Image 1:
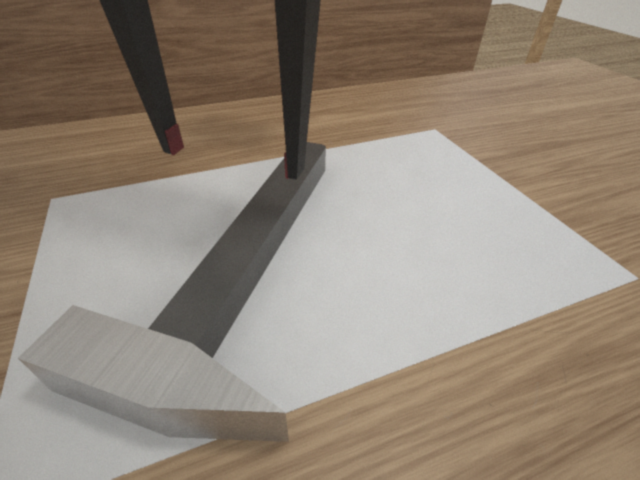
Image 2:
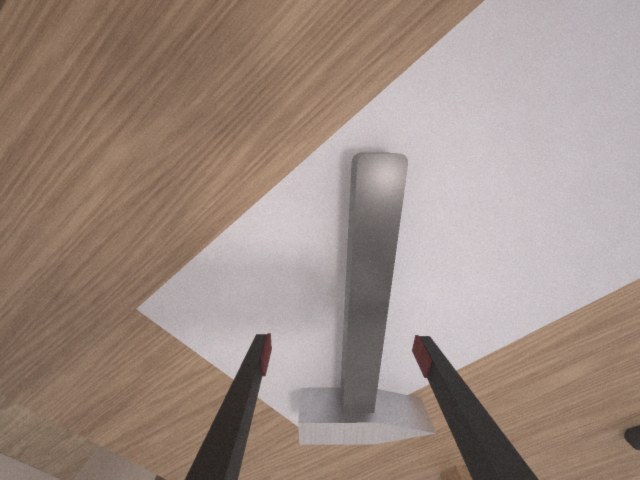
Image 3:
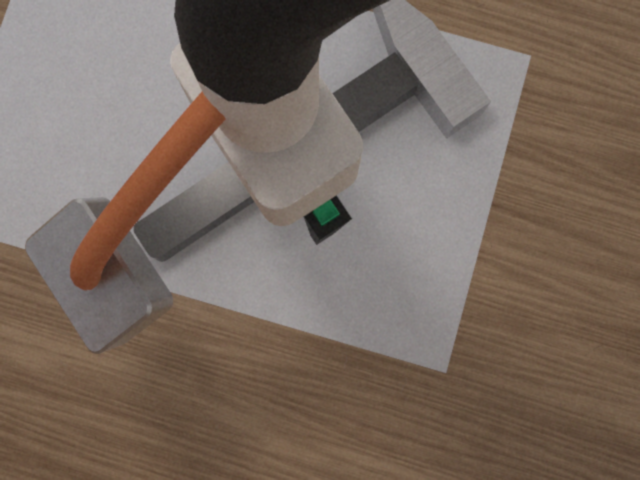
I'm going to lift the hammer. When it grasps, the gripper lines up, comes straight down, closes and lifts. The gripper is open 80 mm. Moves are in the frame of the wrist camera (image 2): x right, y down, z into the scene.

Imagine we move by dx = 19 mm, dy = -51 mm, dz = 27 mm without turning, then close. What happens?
It swings in the fingers, since they grip too far from its center of mass.

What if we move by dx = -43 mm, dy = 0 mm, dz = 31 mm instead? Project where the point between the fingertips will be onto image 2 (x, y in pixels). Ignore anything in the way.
(276, 322)

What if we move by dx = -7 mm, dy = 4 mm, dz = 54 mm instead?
(327, 316)
